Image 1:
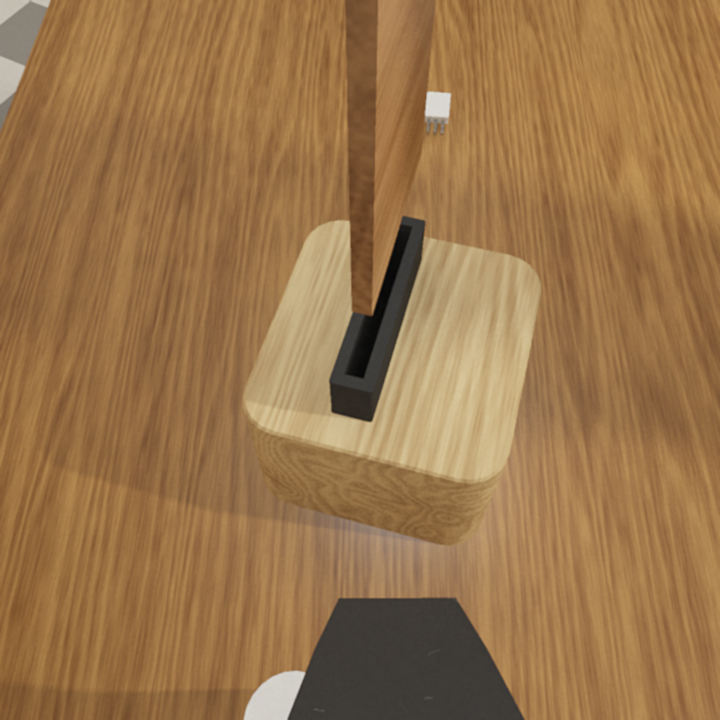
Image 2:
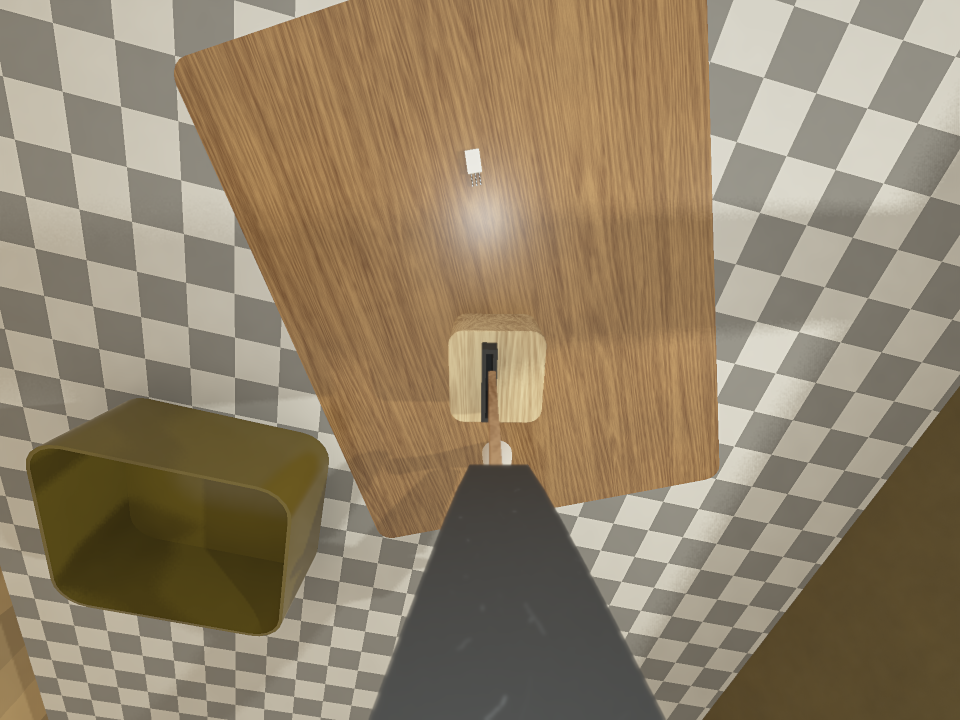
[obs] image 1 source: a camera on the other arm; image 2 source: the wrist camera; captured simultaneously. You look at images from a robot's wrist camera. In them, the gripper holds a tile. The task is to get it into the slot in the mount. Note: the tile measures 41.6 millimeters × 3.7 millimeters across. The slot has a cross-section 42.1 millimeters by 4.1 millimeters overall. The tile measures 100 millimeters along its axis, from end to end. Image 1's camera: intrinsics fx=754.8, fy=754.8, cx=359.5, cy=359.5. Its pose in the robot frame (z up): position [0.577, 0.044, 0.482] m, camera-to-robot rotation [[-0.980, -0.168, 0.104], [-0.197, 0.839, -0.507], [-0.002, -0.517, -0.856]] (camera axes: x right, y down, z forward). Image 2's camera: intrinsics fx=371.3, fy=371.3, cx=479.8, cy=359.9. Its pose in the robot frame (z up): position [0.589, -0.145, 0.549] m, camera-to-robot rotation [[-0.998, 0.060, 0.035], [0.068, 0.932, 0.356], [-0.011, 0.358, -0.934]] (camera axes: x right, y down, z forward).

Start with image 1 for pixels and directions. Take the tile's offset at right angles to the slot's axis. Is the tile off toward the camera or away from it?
toward

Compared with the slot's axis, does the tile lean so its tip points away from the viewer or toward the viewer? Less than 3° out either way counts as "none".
none

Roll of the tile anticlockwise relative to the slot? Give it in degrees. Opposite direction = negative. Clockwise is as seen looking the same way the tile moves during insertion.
+1.1
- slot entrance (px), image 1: (380, 295)
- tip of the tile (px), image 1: (389, 226)
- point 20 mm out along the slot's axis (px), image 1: (382, 235)
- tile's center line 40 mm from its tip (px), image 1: (397, 42)
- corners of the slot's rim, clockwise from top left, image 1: (395, 222), (412, 226), (363, 379), (344, 374)
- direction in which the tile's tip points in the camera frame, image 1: [0.00, 0.52, 0.86]
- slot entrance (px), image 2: (489, 387)
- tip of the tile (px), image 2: (492, 407)
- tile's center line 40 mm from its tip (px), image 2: (493, 451)
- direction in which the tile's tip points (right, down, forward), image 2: [0.01, -0.36, 0.93]
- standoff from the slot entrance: 23.4 mm
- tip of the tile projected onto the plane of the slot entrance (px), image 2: (491, 388)
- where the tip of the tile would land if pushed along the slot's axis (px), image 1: (385, 299)
